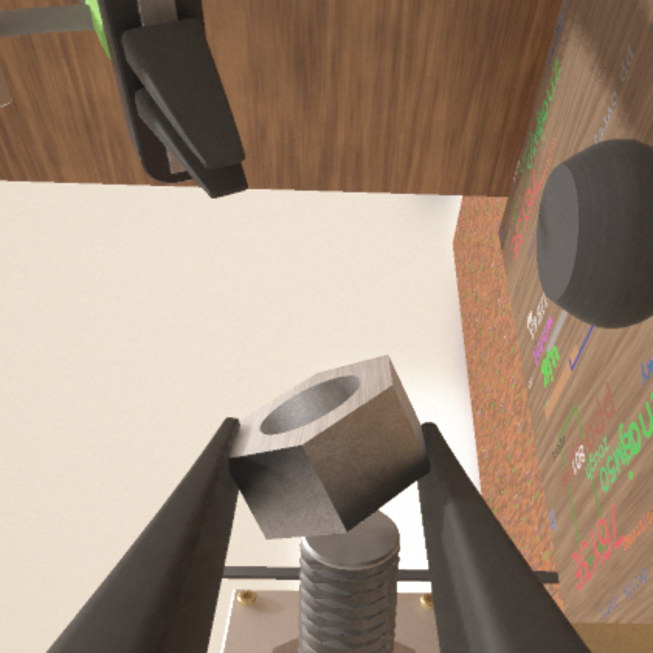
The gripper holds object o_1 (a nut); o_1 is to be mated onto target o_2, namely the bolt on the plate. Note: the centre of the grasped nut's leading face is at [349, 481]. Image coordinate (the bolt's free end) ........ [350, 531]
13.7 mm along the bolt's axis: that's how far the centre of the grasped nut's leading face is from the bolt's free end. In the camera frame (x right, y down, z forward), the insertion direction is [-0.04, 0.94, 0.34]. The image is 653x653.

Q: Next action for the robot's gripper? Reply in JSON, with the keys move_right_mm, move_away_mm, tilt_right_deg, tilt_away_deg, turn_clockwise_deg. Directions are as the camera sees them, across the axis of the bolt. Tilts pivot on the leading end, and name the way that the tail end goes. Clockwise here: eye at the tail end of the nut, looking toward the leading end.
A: {"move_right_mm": 0.7, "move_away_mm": 0.6, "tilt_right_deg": 27, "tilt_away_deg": -8, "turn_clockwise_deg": 0}
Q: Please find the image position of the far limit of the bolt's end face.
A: [351, 503]
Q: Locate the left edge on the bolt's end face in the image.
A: [304, 529]
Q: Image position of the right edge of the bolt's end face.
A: [397, 533]
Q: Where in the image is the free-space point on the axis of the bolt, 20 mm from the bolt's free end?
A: [353, 456]
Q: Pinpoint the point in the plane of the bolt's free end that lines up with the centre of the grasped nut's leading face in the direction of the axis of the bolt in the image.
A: [347, 532]
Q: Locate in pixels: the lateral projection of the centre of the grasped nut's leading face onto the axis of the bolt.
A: [352, 480]
